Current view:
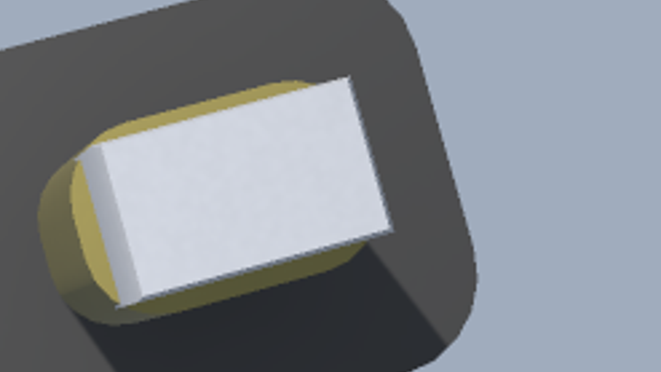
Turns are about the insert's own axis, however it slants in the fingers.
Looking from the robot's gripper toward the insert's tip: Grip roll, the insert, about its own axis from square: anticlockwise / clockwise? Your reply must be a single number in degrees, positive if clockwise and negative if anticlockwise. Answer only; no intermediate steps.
-17

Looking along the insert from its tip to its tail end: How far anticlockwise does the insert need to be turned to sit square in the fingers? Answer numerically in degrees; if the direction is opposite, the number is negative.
17

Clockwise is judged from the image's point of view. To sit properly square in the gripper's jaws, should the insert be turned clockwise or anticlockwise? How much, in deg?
17° anticlockwise
